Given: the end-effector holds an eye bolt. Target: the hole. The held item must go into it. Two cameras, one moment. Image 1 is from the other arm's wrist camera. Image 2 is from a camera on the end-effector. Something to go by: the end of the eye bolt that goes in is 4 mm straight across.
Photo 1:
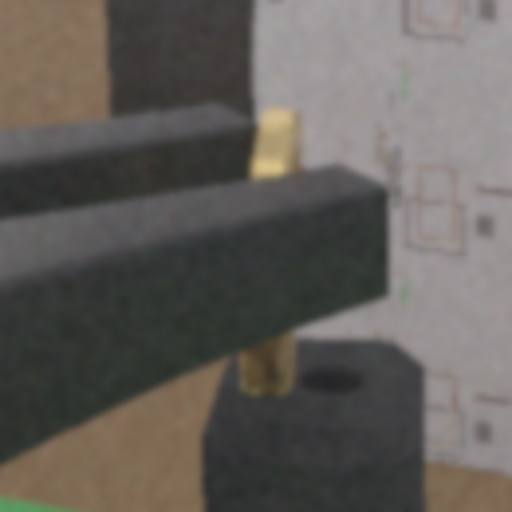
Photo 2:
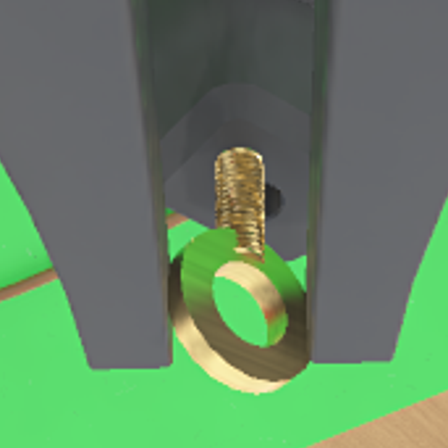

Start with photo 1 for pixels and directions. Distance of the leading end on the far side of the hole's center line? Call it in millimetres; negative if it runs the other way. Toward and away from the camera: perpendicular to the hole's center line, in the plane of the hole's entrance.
-4.7
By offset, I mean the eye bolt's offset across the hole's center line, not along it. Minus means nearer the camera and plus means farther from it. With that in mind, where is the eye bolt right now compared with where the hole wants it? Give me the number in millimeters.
-4.7 mm
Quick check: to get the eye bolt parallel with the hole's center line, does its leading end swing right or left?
right
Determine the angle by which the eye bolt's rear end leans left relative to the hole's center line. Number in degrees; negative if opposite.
-4
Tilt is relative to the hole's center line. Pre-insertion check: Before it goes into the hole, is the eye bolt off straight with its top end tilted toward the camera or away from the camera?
Its top end is tilted 2° away from the camera.
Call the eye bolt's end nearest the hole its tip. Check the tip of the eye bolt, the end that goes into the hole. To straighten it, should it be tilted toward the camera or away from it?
Away from it
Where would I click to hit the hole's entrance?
(331, 380)
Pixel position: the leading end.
(265, 387)
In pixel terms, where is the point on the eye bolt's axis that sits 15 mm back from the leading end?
(276, 193)
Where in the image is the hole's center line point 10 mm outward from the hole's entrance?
(329, 257)
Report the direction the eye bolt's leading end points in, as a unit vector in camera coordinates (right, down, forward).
[-0.06, 0.98, 0.20]
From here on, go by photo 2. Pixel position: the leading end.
(239, 162)
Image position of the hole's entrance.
(256, 202)
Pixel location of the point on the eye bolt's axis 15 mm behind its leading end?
(240, 314)
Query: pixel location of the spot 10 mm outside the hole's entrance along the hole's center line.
(259, 291)
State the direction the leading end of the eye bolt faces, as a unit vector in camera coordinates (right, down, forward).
[0.00, -0.86, 0.50]
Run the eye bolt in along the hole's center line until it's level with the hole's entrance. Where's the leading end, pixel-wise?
(238, 147)
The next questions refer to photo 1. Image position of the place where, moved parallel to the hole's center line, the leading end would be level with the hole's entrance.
(265, 408)
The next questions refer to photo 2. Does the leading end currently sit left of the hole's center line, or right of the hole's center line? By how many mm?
1.3 mm left
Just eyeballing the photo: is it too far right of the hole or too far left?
It's too far left.
